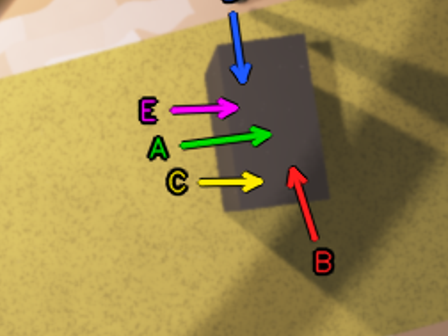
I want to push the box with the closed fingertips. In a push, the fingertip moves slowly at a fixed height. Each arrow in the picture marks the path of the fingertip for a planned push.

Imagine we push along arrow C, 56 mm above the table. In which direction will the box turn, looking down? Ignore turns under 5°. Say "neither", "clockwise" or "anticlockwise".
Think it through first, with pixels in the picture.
The push goes from (201, 182) to (259, 181).
In the picture, it goes mostly right.
The center of mass is at (260, 130). Projected to the push's height, it's at (269, 123).
The push's line passes below the center of mass.
Pushing right, below the center of mass, turns it counterclockwise.
Answer: anticlockwise
